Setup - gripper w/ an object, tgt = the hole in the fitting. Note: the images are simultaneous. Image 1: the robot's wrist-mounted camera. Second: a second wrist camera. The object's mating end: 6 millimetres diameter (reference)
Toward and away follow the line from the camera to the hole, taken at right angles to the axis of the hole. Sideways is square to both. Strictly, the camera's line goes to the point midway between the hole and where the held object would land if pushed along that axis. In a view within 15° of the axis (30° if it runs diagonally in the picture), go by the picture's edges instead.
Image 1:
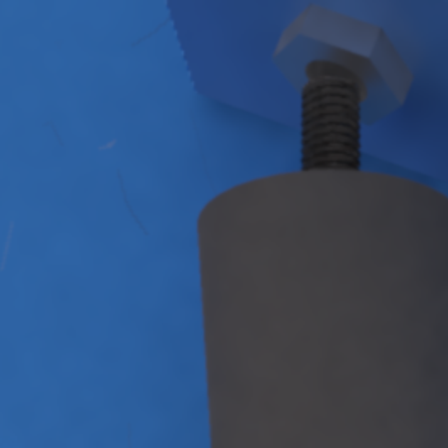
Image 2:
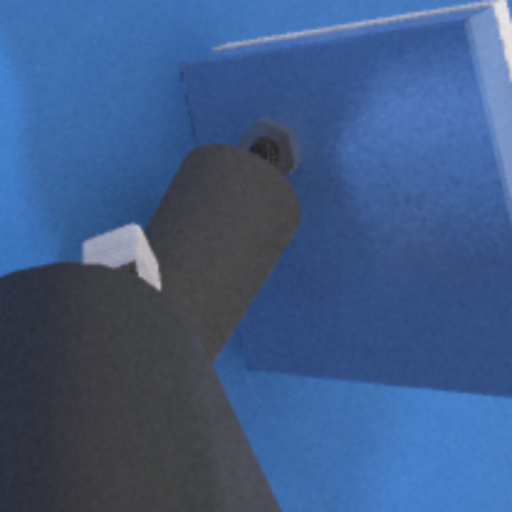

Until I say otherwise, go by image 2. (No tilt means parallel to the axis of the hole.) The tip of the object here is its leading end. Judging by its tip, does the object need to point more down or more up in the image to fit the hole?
down

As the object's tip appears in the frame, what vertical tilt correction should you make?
Tip tilted down
